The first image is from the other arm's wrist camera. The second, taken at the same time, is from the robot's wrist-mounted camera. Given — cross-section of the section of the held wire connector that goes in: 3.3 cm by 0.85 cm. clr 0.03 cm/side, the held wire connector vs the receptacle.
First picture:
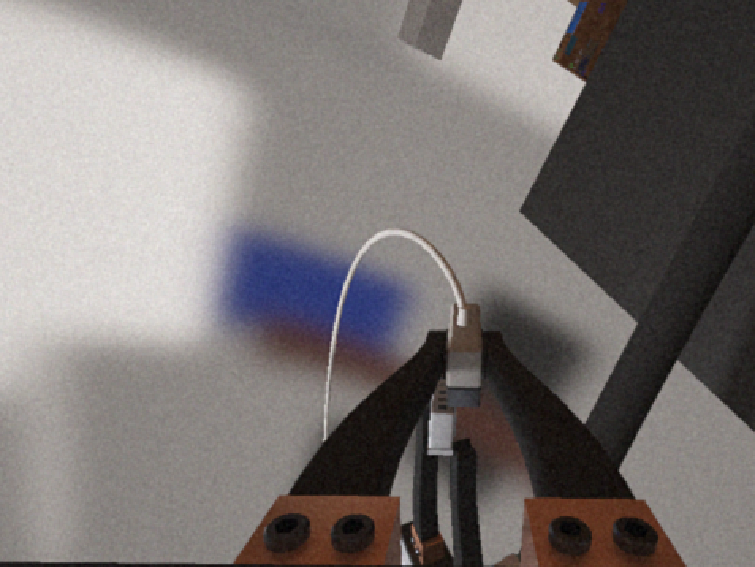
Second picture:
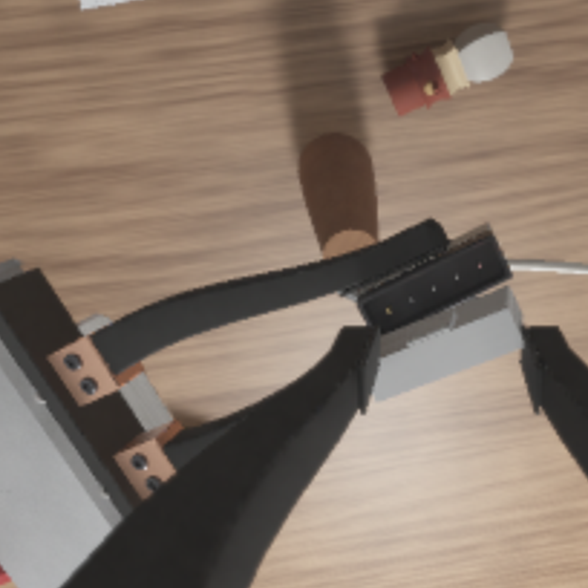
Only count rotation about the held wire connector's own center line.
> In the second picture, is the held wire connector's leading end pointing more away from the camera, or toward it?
away
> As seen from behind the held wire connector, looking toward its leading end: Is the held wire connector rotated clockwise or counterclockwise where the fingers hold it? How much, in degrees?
25.3° counterclockwise
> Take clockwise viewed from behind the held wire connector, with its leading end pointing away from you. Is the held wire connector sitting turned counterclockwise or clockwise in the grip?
counterclockwise
